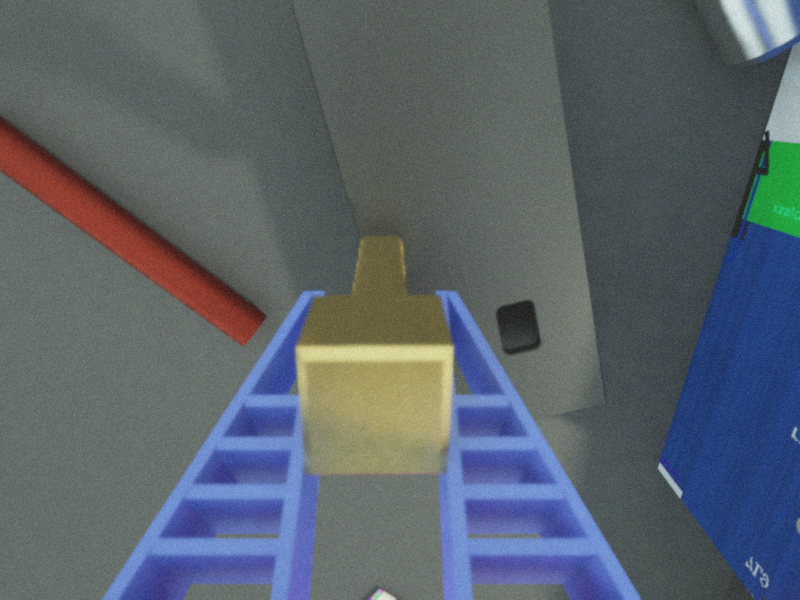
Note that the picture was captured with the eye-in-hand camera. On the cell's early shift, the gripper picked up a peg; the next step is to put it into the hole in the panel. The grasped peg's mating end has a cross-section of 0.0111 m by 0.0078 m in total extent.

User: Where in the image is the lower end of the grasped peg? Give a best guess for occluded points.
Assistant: (381, 264)
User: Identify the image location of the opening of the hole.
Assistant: (519, 328)
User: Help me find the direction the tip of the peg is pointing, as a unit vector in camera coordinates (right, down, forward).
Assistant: [-0.01, -0.37, 0.93]
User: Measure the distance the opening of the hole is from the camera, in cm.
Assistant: 11.9 cm
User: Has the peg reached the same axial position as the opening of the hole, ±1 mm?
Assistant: no
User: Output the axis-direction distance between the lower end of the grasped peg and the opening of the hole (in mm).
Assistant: 7.5
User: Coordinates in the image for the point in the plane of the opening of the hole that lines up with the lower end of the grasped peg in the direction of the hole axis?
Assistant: (382, 253)
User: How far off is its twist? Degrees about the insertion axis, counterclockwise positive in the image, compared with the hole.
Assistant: -14.4
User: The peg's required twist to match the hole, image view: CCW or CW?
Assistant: CCW
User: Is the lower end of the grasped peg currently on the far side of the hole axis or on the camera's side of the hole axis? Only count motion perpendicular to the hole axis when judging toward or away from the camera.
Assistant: camera's side
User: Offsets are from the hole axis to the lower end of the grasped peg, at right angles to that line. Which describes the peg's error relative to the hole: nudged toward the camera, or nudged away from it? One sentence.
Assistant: It's nudged toward the camera.
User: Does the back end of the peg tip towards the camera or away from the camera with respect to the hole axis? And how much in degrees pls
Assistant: 1.9 deg away
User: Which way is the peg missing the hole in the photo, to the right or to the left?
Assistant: It's missing it to the left.
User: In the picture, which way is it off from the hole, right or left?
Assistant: left
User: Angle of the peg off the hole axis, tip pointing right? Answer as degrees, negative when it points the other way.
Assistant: 0.8
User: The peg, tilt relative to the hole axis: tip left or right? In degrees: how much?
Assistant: 0.8 deg right
